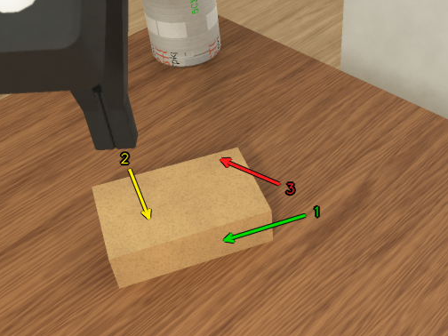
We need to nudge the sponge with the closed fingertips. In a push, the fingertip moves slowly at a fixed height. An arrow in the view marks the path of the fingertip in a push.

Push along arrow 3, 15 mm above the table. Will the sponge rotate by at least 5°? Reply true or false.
true
